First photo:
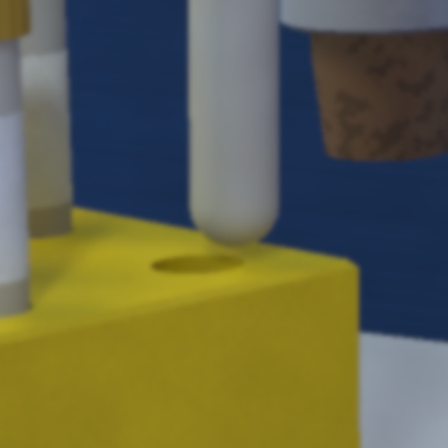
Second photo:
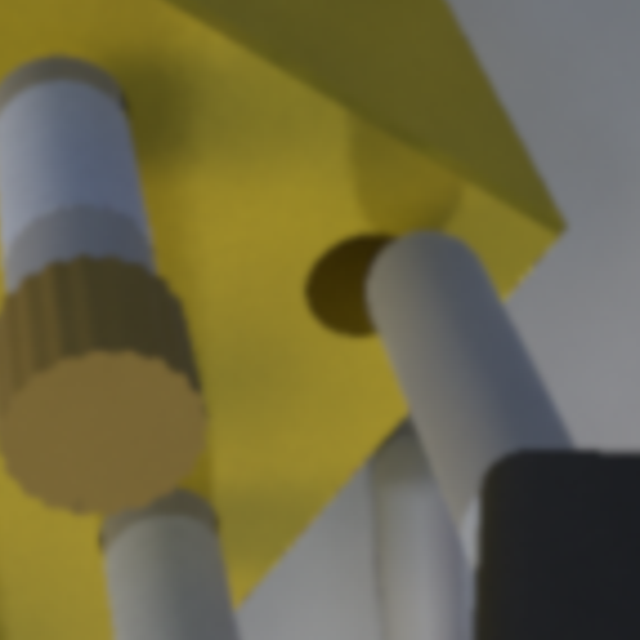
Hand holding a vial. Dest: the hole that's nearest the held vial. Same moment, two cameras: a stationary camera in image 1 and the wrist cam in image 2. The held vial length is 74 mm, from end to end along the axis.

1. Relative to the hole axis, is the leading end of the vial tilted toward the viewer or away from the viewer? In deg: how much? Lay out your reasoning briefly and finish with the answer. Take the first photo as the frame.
Leading end at (234, 246)
20 mm back along its center line: (234, 73)
If it were straight, that would be at (230, 74)
The difference has a component of 1.0 px away from the viewer
At about 1.36 px/mm, that's 1.0 / 1.36 = 0.7 mm
Its rear end leans asin(0.7 / 20) = 2° that way, so its leading end points toward the viewer
Answer: Toward, 2°

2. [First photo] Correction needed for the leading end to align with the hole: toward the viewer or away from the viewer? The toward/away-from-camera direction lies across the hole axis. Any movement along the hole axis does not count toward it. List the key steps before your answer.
The first photo: leading end at (234, 246), hole at (197, 264)
The second photo: leading end at (414, 261), hole at (367, 285)
Let g be the gap along the axis, d the offset away from the first photo's camera, and s the offset to the right in the first photo
s ≈ 4.3 mm
In the first photo it looks 1.9 mm out along the axis: 0.98 g + 0.2 d = 1.9
In the second photo it looks -0.6 mm out along the axis: 0.58 g - 0.81 d + 0.07 s = -0.6
Solving: g = 1.5 mm, d = 2.2 mm
Answer: Toward
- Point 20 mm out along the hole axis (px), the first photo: (193, 92)
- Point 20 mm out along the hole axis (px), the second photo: (416, 424)
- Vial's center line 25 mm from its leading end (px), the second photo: (490, 428)
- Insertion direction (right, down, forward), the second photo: [-0.24, -0.52, 0.82]
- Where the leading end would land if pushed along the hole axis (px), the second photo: (411, 252)
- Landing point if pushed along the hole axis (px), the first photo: (234, 259)

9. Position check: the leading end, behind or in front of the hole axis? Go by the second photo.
In front

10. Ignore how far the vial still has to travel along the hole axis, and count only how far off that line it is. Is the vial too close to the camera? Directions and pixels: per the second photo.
Yes.
